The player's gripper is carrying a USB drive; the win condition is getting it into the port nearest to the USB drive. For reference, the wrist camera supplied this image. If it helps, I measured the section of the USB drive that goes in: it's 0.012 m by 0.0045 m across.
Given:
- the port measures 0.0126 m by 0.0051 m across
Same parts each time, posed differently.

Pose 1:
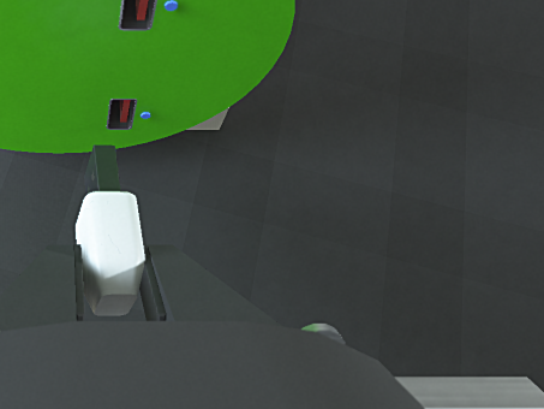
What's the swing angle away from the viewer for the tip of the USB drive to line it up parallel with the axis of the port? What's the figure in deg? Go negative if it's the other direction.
-8
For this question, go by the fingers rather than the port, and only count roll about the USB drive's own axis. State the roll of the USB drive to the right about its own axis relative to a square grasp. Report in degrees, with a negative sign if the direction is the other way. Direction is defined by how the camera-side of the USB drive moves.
8
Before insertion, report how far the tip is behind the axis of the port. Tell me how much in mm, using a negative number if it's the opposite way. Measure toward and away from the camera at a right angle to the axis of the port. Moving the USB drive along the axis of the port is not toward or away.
-1
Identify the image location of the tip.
(99, 161)

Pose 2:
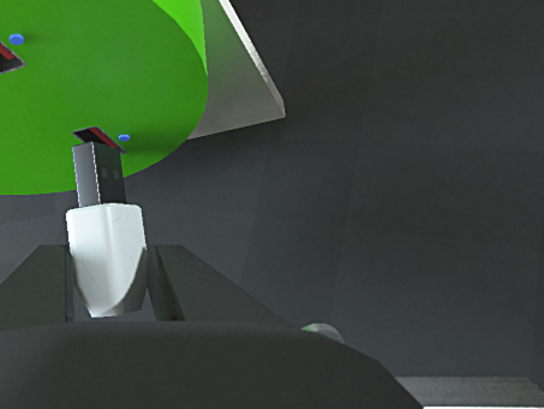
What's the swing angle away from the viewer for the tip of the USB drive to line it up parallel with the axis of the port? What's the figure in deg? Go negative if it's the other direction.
15
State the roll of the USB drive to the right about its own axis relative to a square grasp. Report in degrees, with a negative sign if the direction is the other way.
-30
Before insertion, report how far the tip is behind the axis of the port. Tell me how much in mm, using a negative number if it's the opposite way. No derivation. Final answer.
-2
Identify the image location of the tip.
(96, 147)

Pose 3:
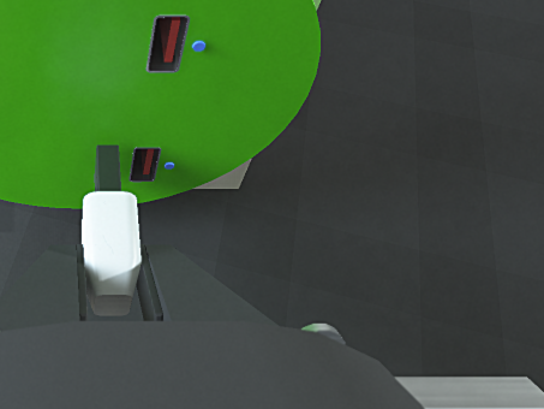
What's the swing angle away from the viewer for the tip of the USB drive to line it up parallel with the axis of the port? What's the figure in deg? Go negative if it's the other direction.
0
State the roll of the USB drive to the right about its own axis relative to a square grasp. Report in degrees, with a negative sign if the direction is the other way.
0
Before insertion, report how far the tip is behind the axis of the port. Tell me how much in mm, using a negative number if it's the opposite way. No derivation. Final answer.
-5
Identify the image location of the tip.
(106, 160)

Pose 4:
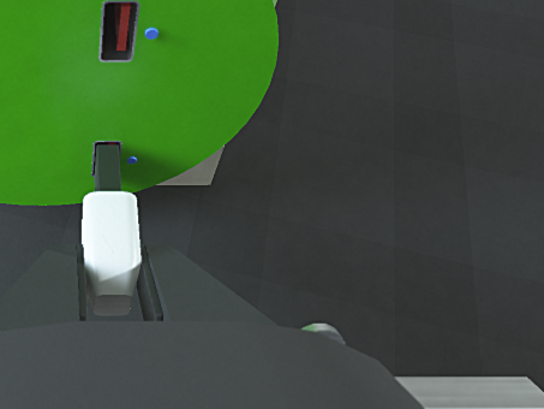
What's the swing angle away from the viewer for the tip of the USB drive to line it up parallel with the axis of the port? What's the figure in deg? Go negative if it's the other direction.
0
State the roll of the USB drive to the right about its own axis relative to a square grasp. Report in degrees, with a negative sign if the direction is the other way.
0
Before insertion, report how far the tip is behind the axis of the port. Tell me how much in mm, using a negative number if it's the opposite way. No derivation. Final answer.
0
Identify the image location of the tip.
(106, 160)

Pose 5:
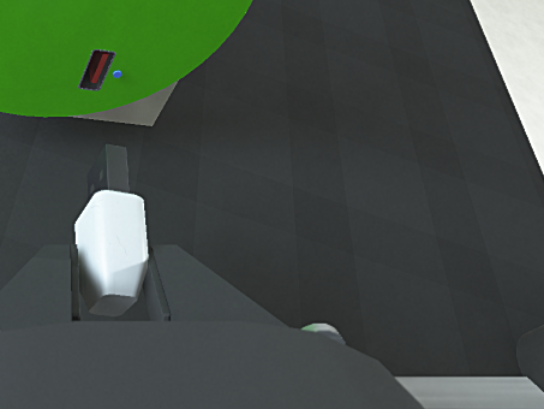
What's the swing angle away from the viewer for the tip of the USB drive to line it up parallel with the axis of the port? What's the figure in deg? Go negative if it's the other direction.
2
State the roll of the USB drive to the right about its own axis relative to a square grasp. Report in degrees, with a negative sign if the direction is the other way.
17
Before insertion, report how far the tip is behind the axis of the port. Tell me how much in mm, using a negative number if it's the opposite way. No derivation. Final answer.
-2
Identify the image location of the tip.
(106, 160)

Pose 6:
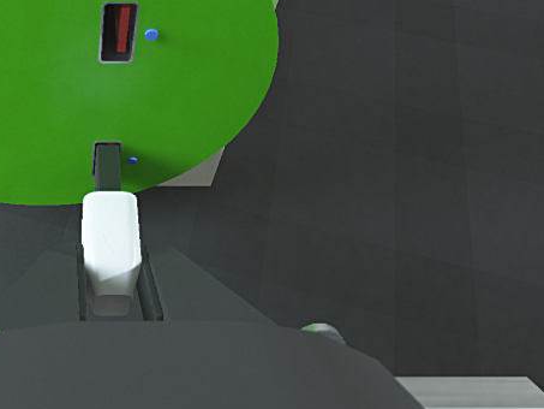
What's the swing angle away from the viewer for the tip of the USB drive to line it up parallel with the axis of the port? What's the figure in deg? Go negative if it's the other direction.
0
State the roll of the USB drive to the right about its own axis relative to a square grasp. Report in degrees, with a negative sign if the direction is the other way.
0
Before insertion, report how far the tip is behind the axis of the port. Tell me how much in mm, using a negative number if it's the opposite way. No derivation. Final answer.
0
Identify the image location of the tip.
(106, 160)

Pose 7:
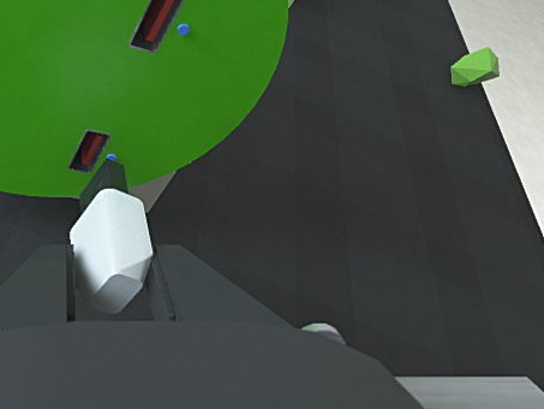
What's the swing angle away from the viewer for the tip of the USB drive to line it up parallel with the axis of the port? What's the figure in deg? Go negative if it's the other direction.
-9
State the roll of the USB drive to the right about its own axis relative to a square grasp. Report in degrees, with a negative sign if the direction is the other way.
28
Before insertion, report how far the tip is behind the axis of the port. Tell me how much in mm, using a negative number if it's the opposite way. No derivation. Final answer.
3
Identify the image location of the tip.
(101, 180)

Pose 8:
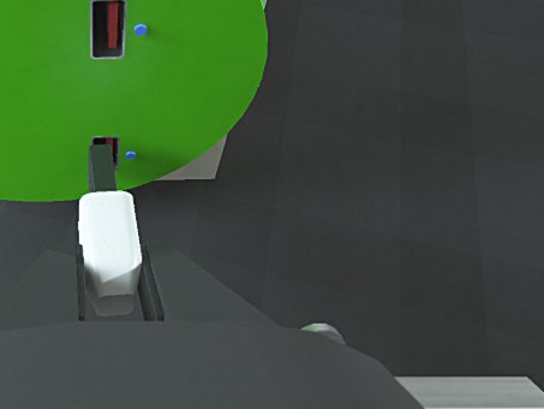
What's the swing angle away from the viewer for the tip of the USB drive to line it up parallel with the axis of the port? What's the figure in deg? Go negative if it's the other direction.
0
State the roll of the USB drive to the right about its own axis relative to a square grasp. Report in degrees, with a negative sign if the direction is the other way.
0
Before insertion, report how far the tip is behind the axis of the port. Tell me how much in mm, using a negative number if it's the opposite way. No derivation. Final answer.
-1
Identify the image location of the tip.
(98, 160)
